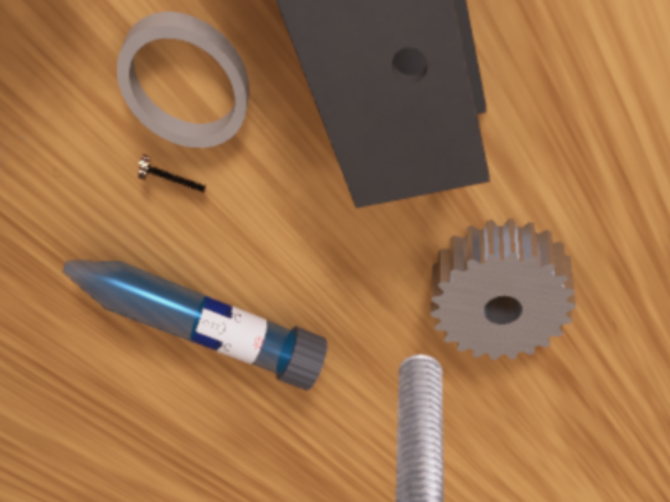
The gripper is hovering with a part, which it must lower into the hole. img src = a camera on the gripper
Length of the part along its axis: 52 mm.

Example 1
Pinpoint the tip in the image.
(420, 368)

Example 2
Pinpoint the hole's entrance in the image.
(409, 65)

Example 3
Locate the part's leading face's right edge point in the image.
(441, 369)

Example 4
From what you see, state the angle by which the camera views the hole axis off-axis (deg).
30

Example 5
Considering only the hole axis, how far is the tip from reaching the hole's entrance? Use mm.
88 mm

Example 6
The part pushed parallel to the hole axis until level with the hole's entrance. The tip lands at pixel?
(426, 83)

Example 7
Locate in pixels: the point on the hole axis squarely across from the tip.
(398, 352)

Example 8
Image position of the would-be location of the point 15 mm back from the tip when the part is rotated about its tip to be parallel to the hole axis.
(418, 436)

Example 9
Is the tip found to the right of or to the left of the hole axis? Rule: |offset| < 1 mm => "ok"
Right

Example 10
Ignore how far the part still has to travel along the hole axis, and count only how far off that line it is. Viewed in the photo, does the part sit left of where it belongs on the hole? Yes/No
No

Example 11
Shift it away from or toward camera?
Toward

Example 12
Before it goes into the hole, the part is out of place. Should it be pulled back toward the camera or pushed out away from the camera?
Pulled back

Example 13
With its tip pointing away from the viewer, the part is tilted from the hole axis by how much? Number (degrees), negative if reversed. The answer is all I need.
1

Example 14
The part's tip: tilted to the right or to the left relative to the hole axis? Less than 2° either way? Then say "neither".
neither
